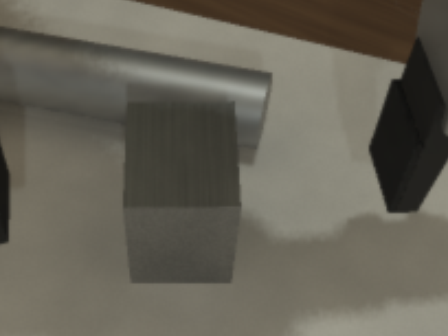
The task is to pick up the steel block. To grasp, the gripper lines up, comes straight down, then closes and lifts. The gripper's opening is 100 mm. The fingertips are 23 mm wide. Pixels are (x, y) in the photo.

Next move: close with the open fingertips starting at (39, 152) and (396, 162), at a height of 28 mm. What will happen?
It's held firmly, and lifts cleanly.
